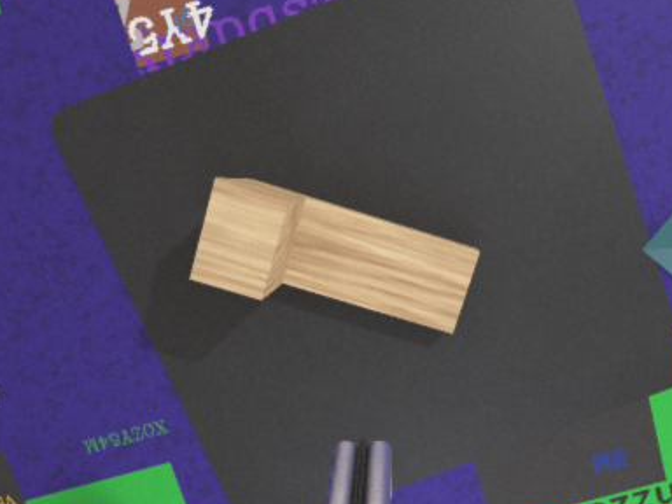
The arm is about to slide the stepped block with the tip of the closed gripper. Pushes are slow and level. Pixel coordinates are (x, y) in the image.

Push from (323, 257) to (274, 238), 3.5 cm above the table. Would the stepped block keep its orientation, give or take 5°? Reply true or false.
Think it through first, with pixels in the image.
In the image, it goes mostly left.
The center of mass is at (312, 248). Projected to the push's height, it's at (308, 251).
The push's line passes through the center of mass.
Pushing left, through the center of mass, slides it with almost no turn.
Answer: true
